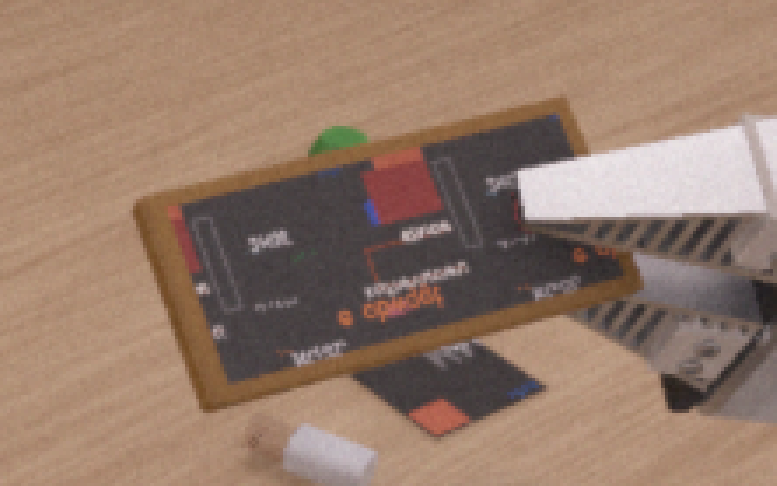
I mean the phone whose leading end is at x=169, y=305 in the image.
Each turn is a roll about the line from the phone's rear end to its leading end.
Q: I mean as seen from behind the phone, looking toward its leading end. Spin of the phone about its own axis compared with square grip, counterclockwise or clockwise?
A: counterclockwise
